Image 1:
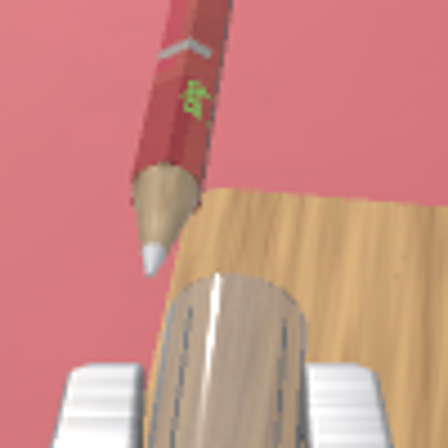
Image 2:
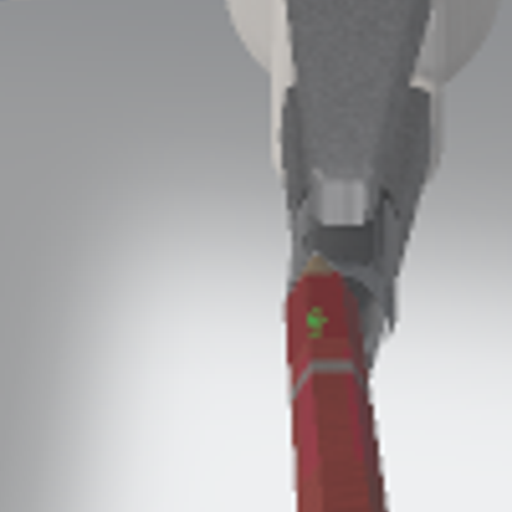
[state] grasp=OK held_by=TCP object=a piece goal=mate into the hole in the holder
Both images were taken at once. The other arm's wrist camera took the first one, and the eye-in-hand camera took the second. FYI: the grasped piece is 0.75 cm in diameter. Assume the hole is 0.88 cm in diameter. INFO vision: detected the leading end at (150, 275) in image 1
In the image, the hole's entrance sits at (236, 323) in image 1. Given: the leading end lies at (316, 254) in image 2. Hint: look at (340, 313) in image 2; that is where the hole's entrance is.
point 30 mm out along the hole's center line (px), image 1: (259, 104)
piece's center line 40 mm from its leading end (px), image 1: (196, 33)
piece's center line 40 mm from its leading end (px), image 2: (335, 440)
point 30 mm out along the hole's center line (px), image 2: (331, 451)
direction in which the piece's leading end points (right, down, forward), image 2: [-0.11, -0.23, 0.97]
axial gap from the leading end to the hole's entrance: 2 mm
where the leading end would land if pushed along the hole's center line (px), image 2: (316, 245)
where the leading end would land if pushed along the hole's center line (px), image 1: (146, 295)
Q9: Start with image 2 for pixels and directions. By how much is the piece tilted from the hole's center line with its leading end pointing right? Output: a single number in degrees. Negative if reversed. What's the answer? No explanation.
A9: -4.7
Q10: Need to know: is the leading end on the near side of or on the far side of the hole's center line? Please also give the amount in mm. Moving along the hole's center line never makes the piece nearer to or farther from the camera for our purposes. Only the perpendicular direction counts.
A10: near side, 8 mm
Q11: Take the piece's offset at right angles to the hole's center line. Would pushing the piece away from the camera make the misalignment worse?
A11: No
